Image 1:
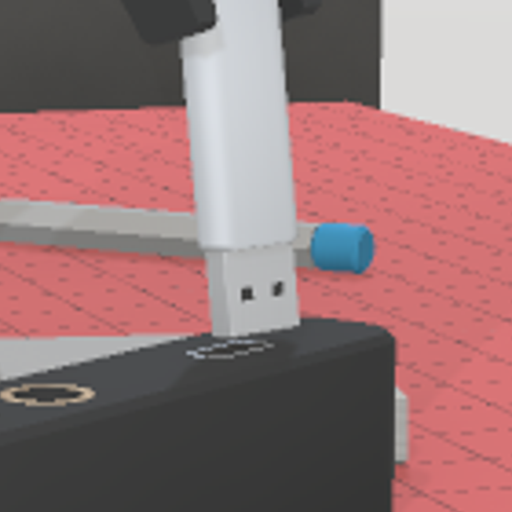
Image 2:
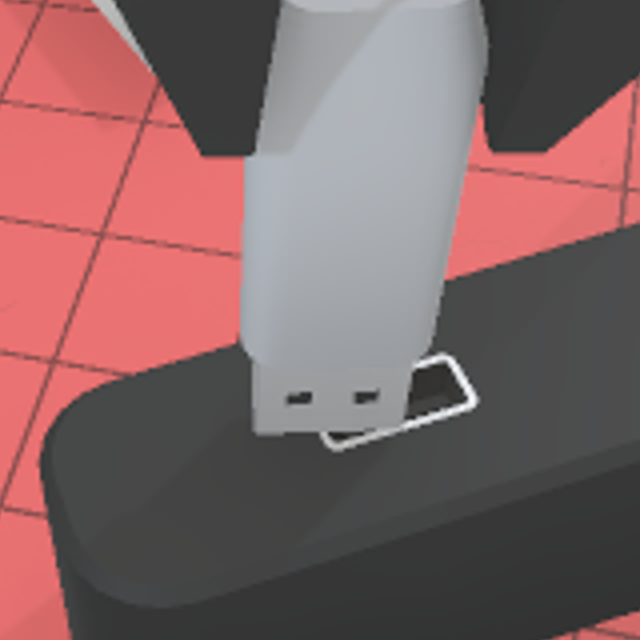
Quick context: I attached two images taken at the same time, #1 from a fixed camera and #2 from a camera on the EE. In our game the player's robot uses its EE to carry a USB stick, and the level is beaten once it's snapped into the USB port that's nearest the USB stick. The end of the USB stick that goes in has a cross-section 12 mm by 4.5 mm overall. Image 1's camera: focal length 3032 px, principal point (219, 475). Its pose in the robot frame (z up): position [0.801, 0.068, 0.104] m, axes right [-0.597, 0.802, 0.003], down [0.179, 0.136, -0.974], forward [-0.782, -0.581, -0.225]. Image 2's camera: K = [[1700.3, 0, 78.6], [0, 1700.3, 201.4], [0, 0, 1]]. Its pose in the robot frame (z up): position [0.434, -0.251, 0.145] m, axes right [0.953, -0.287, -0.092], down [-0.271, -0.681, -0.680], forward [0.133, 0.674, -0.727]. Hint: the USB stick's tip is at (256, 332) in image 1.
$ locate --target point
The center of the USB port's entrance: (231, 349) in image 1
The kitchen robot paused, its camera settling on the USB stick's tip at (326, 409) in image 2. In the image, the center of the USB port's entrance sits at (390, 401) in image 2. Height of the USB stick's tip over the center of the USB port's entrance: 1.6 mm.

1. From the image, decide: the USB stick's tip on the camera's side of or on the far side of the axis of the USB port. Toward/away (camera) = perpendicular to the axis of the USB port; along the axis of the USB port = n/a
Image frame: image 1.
far side
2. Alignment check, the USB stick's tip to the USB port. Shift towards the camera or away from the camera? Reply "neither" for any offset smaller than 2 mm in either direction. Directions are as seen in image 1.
towards
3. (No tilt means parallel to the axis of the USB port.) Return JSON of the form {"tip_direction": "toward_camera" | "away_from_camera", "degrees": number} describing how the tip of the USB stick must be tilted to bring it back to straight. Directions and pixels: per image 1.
{"tip_direction": "away_from_camera", "degrees": 4}
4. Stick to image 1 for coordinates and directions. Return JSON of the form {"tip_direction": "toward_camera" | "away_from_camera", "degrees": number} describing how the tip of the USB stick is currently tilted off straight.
{"tip_direction": "toward_camera", "degrees": 4}
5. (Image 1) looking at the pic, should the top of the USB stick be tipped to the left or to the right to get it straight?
right
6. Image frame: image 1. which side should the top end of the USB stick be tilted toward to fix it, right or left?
right
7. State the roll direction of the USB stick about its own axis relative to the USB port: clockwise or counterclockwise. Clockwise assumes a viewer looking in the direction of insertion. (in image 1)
clockwise
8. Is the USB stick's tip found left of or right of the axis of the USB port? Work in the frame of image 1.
right
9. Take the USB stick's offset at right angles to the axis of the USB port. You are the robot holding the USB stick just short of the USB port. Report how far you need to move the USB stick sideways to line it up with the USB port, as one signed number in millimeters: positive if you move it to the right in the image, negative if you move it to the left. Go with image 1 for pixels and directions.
-3 mm
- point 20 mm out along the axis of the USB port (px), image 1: (231, 203)
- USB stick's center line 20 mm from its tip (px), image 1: (243, 187)
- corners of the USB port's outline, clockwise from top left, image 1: (190, 354), (243, 341), (271, 344), (218, 358)
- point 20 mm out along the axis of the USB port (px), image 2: (401, 242)
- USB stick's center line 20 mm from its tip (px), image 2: (341, 271)
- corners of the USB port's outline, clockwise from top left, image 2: (311, 401), (446, 359), (470, 402), (333, 444)
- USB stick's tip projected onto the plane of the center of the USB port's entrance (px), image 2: (325, 420)
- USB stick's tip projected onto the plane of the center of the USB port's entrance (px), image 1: (256, 343)
